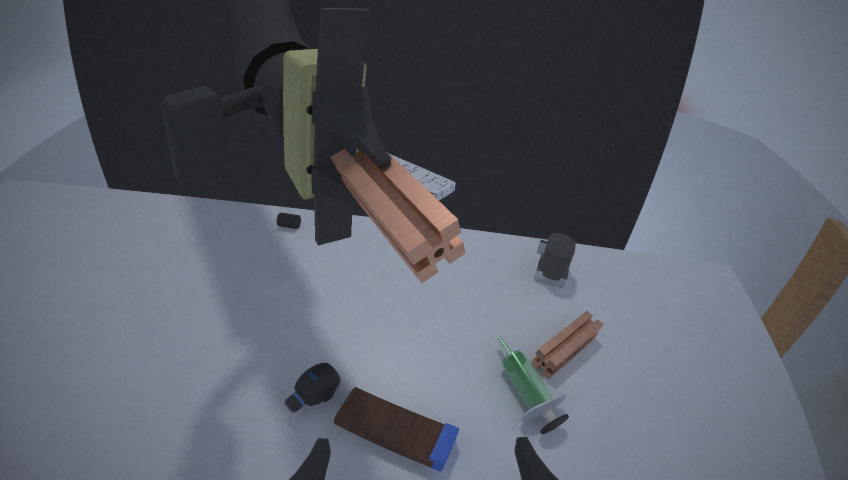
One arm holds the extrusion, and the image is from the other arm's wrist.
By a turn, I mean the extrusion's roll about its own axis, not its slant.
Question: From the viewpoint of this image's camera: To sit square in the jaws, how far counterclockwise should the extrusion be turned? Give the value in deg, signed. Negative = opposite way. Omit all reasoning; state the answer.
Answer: -26

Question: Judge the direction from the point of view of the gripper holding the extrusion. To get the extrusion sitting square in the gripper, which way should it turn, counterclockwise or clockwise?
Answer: counterclockwise
